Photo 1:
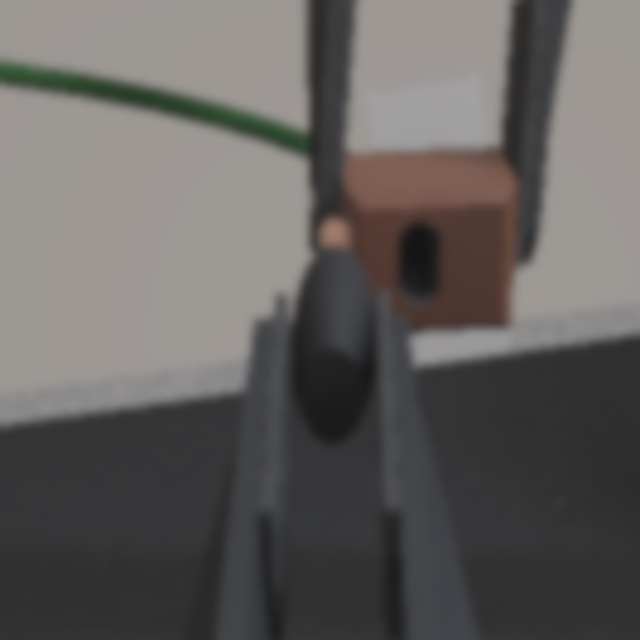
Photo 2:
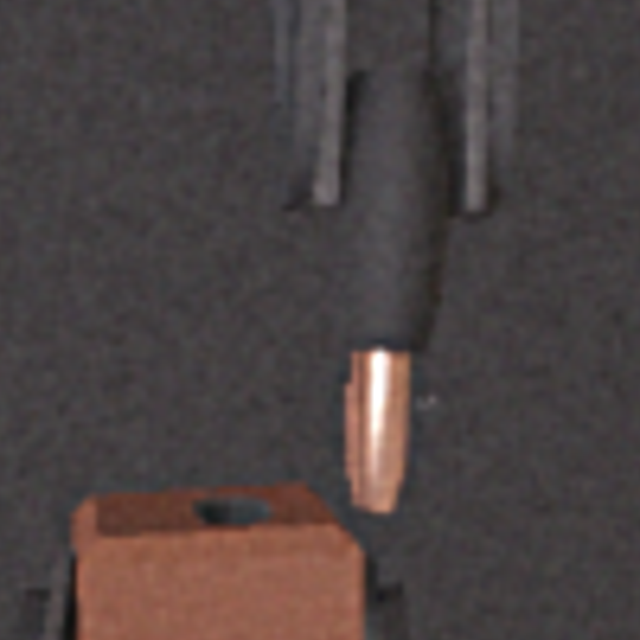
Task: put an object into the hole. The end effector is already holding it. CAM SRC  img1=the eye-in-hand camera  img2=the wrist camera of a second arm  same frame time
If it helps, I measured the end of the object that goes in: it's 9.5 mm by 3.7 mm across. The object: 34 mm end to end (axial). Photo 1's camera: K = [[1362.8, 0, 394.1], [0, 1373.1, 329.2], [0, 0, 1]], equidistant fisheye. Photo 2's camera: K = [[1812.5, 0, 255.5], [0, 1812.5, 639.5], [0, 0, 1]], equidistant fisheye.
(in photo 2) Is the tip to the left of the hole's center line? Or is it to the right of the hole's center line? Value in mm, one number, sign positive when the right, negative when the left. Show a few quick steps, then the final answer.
Tip at (373, 506), hole at (231, 509)
Gap along the axis ≈ 0.5 mm
Pushed straight in, it lands at (373, 511)
Its miss has a component of 141.8 px to the right
Scale that way ≈ 12.52 px/mm
Offset = 141.8 / 12.52 = 11.3 mm
Answer: 11.3
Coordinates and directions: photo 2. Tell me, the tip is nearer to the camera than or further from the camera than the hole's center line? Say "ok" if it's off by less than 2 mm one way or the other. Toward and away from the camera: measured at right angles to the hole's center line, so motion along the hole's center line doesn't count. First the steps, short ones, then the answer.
Photo 2: tip at (373, 506), hole at (231, 509)
Photo 1: tip at (335, 240), hole at (420, 263)
Let g be the gap along the axis, d the offset away from photo 2's camera, and s the offset to the right in photo 2
s ≈ 11.3 mm
In photo 2 it looks -0.2 mm out along the axis: 0.98 g + 0.21 d - 0.01 s = -0.2
In photo 1 it looks -5.9 mm out along the axis: 0.44 g + 0.83 d - 0.35 s = -5.9
Solving: g = 0.5 mm, d = -2.6 mm
Answer: nearer
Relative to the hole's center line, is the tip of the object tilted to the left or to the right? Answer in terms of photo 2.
left
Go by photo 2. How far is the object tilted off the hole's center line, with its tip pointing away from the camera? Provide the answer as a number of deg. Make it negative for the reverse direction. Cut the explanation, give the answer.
-5
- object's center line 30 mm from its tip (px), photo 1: (332, 376)
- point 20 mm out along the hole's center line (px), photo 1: (442, 336)
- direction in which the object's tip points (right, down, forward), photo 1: [-0.03, -0.54, 0.84]
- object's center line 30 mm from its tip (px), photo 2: (389, 127)
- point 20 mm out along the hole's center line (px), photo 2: (222, 261)
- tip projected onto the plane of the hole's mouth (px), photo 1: (334, 239)
